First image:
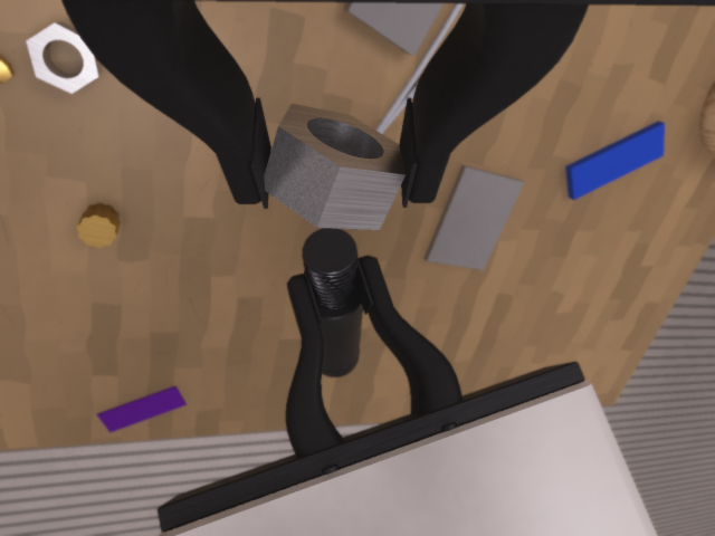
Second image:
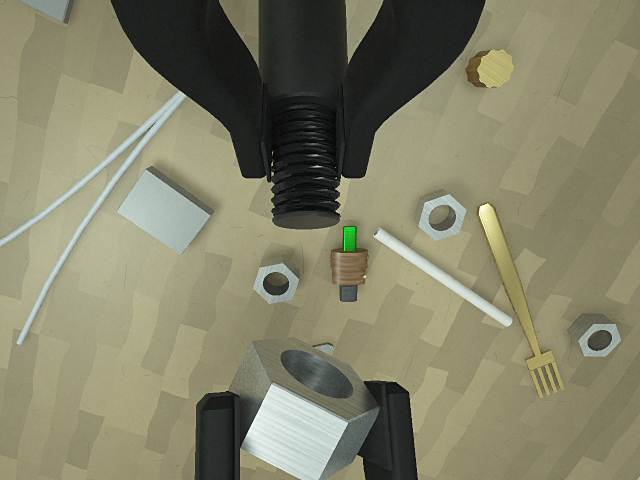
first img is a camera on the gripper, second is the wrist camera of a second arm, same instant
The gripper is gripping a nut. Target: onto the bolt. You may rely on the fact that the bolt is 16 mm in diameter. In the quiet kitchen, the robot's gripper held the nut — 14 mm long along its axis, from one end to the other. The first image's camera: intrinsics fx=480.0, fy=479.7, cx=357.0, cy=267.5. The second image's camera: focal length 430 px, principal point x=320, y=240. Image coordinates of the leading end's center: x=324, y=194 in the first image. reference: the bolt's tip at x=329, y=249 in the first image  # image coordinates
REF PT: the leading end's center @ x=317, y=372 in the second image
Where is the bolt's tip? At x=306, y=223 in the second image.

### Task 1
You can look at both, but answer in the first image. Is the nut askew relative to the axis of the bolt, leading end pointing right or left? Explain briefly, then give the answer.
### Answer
Leading end at x=324, y=194
10 mm back along its center line: x=340, y=153
If it were straight, that would be at x=323, y=164
The difference has a component of 17.9 px right
At about 4.95 px/mm, that's 17.9 / 4.95 = 3.6 mm
Its back end leans asin(3.6 / 10) = 21° that way, so its leading end points left
=> left
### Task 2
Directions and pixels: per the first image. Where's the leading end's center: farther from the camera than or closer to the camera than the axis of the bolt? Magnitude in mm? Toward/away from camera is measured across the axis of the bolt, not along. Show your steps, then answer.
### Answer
The first image: leading end at x=324, y=194, bolt at x=329, y=249
The second image: leading end at x=317, y=372, bolt at x=306, y=223
Let g be the gap along the axis, d the offset away from the first image's camera, and s the offset to the right in the first image
s ≈ -0.5 mm
In the first image it looks 12.0 mm out along the axis: 0.5 g + 0.86 d = 12.0
In the second image it looks 30.3 mm out along the axis: 0.98 g + 0.21 d - 0.05 s = 30.3
Solving: g = 31.9 mm, d = -4.6 mm
=> 4.6 mm closer
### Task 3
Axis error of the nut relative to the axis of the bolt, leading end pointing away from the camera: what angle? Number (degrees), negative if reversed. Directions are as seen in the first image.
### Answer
-25
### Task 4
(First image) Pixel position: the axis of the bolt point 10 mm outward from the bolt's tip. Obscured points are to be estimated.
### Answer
x=328, y=230
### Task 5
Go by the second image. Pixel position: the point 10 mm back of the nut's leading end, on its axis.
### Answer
x=296, y=414
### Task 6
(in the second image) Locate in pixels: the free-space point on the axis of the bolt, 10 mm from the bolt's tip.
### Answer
x=307, y=267
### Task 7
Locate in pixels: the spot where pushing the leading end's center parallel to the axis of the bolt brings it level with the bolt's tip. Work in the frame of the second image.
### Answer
x=313, y=218
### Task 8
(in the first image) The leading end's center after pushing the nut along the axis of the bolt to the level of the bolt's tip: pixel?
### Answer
x=328, y=264
